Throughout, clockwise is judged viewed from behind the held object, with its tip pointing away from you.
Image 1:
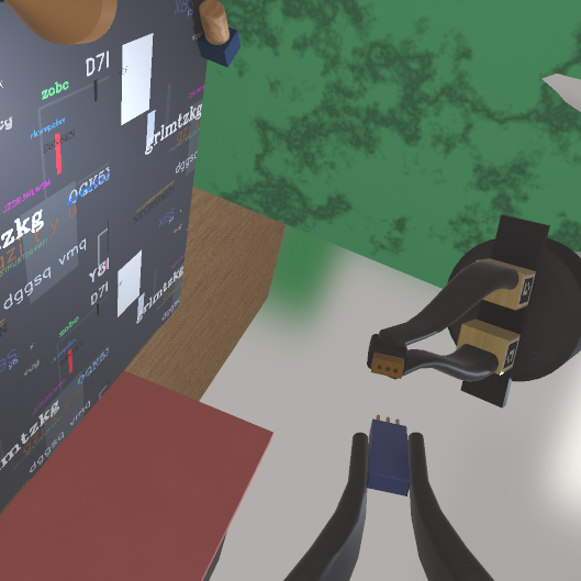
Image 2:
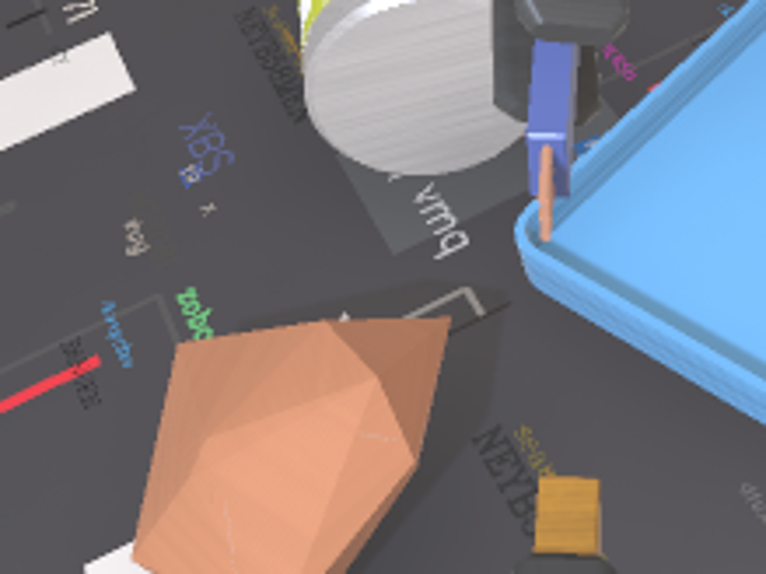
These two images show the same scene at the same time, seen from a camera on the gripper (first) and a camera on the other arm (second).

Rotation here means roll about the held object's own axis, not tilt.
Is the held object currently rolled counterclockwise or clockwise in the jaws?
clockwise
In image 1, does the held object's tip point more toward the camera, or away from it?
away
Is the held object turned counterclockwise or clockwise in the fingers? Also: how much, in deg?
clockwise, 13°
